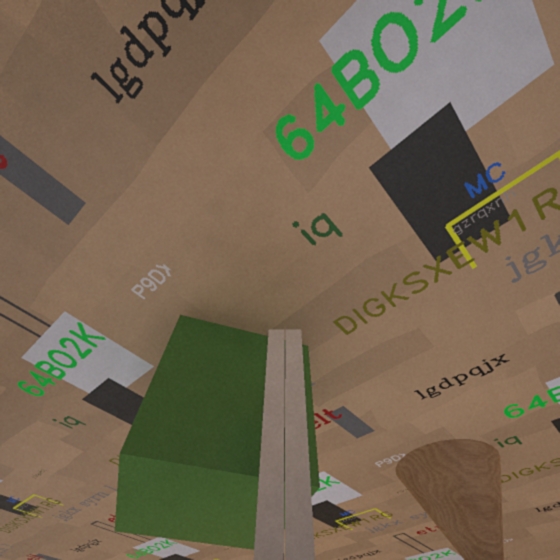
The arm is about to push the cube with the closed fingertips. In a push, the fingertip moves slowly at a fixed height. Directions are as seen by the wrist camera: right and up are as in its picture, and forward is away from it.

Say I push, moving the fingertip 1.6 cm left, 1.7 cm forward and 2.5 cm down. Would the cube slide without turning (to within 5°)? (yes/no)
yes
